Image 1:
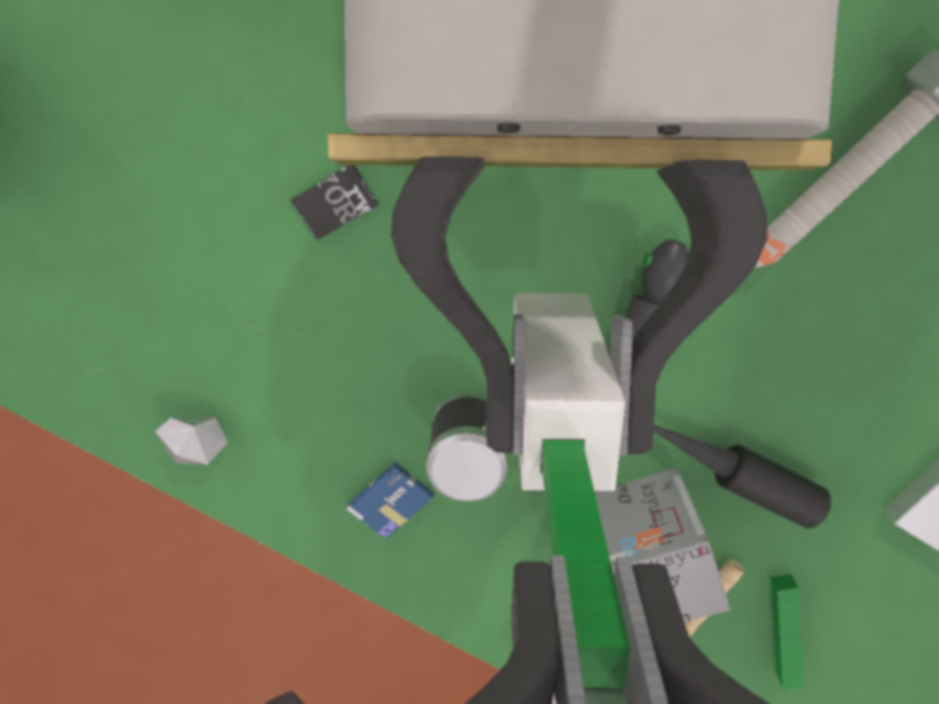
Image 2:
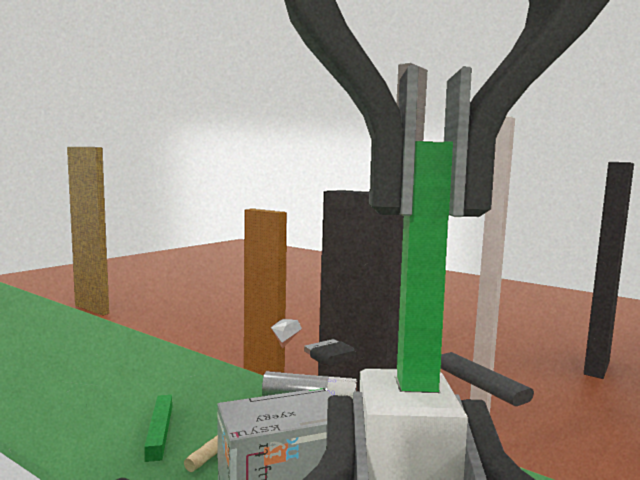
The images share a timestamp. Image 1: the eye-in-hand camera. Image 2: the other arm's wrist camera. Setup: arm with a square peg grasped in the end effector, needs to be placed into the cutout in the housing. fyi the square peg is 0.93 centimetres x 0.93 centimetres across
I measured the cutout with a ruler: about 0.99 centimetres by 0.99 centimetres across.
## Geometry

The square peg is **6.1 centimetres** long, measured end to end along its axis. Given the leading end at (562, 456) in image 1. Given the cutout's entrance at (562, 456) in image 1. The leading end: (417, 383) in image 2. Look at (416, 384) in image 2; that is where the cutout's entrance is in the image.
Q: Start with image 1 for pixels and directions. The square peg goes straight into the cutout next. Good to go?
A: Yes. It's lined up and straight, so slide it straight in.
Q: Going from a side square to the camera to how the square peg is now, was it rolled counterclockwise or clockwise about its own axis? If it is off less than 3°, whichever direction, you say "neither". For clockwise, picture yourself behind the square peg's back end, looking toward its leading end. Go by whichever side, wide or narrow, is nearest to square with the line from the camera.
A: clockwise
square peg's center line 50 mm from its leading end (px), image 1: (590, 615)
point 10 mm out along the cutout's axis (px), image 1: (566, 481)
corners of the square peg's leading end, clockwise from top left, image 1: (543, 439), (583, 440), (580, 472), (541, 472)
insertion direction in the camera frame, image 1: [0.01, -0.44, 0.90]
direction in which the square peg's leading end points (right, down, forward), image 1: [0.01, -0.44, 0.90]
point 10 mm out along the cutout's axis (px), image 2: (418, 346)
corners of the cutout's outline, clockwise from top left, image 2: (394, 375), (432, 377), (440, 392), (400, 391)
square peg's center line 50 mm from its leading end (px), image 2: (426, 188)
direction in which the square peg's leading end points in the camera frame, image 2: [-0.02, 0.99, 0.12]
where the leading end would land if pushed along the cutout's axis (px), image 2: (417, 384)
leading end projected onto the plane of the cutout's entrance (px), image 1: (562, 456)
